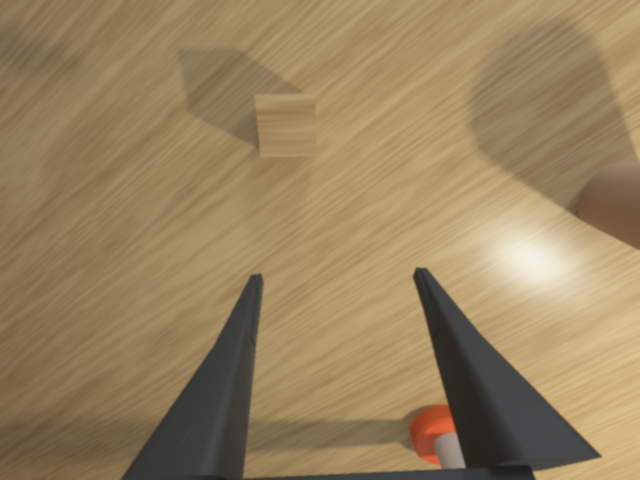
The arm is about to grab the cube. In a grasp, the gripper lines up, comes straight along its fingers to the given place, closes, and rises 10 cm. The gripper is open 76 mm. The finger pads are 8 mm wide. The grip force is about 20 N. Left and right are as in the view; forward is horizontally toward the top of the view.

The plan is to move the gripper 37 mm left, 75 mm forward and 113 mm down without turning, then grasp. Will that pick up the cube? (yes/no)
yes

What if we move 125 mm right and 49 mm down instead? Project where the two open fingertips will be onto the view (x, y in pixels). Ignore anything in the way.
(462, 241) and (575, 236)

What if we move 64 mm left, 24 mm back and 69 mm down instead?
(194, 262) and (295, 258)

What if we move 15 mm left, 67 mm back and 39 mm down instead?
(257, 335) and (363, 331)

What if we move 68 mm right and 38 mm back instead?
(390, 337) and (527, 332)

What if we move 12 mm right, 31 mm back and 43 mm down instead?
(293, 287) and (404, 283)

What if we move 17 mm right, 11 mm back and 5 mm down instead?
(298, 291) and (440, 286)

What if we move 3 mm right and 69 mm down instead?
(282, 232) and (386, 228)

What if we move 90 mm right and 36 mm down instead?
(417, 248) and (537, 243)
